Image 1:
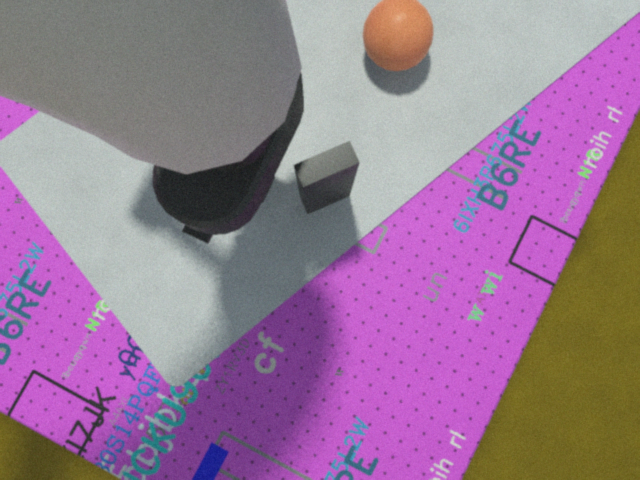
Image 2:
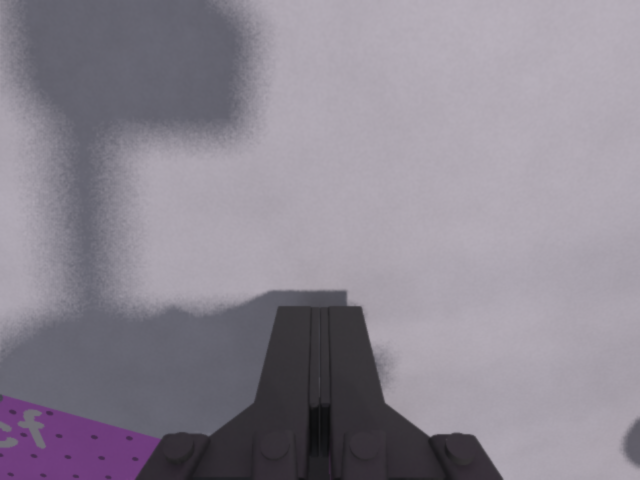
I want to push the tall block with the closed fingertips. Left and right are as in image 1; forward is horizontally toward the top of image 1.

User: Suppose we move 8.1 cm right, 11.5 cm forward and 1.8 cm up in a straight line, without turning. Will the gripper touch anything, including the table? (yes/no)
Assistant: yes
